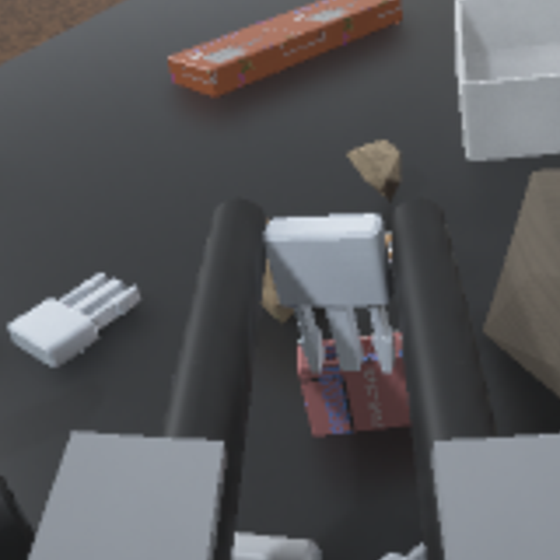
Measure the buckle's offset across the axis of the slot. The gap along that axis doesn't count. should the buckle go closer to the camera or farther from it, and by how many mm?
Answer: farther from the camera, 7 mm
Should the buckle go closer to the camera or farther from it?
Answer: Farther
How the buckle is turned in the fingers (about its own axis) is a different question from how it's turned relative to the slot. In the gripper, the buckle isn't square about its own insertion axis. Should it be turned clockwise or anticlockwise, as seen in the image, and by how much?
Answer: anticlockwise, 13°
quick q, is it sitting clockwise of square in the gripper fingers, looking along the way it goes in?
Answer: yes
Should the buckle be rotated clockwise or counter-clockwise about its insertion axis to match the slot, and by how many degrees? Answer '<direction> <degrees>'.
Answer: counter-clockwise 13
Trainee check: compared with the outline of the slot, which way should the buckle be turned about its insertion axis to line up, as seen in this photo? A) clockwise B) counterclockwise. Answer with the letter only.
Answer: B
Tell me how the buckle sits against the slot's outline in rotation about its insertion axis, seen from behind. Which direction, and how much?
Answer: Clockwise, 13 degrees
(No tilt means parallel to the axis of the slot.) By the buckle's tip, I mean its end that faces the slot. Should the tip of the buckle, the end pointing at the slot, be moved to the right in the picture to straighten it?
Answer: No
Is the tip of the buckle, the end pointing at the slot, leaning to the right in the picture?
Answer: Yes
